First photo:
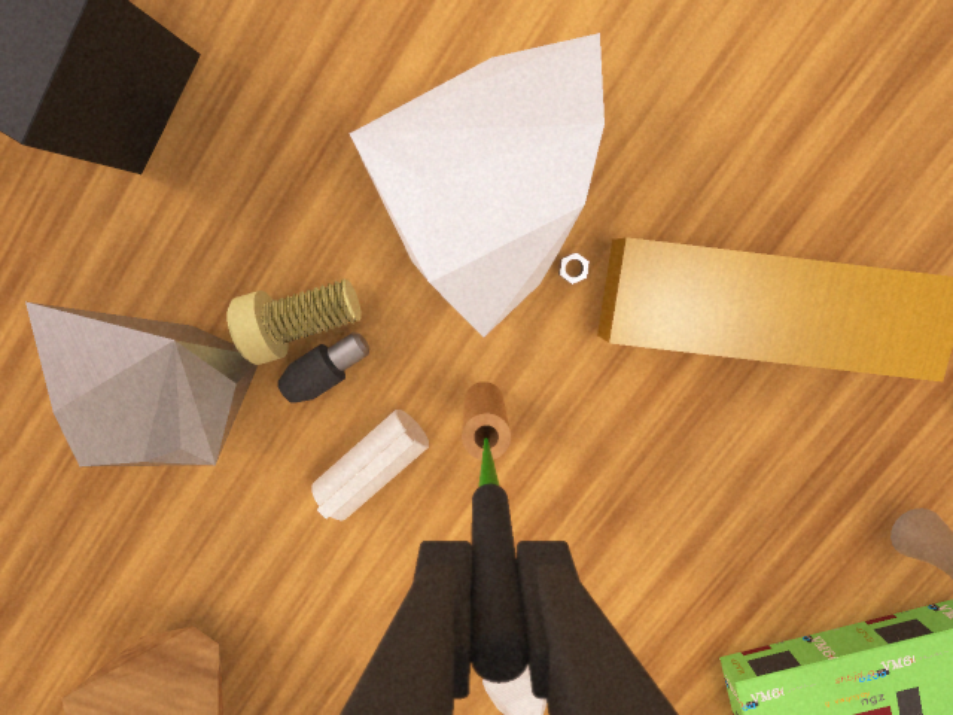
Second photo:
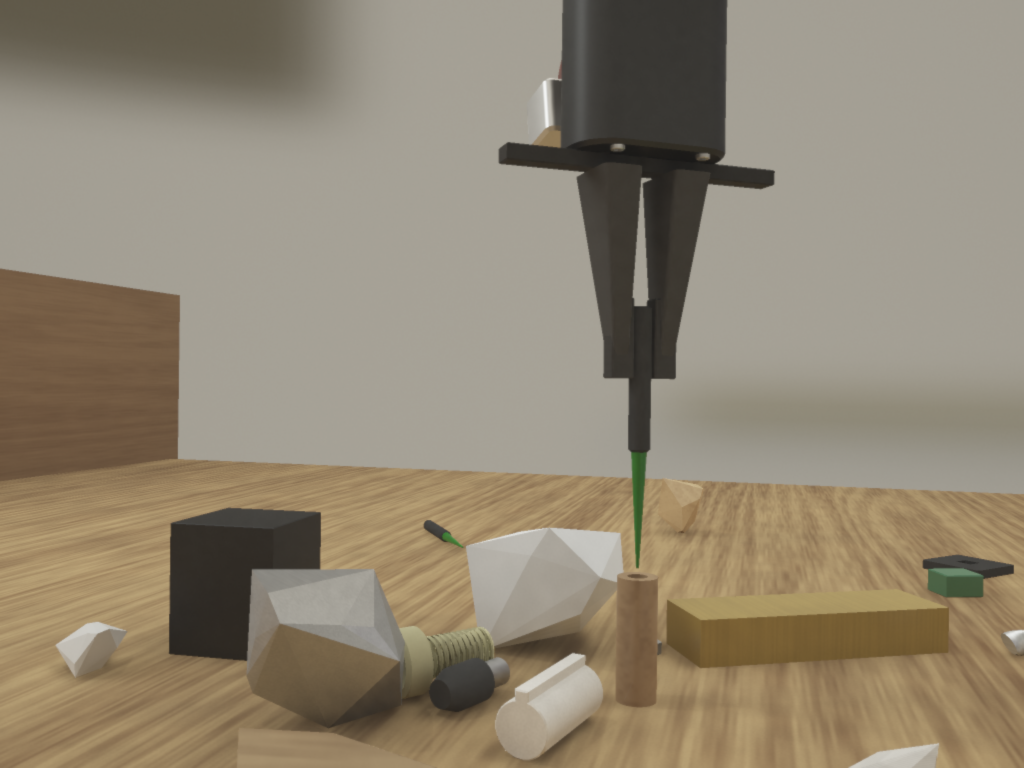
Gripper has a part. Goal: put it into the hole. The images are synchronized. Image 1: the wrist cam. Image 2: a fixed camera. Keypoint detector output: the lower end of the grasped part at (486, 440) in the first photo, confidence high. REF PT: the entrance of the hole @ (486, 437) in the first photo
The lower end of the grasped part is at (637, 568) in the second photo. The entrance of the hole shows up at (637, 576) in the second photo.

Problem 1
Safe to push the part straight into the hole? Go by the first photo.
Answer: Yes. It's lined up and straight, so slide it straight in.

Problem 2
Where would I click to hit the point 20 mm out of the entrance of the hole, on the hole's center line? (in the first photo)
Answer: (487, 459)

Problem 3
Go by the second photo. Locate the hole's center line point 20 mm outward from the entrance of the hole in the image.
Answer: (638, 521)

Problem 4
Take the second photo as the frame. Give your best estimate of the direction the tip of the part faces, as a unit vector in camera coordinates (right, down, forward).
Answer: [-0.01, 1.00, 0.00]

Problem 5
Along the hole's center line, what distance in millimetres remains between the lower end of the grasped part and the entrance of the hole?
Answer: 2.9 mm

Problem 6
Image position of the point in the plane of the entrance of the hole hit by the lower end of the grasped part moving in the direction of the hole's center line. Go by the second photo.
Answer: (637, 576)

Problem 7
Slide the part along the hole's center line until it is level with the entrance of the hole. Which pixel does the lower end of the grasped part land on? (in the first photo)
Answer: (486, 437)
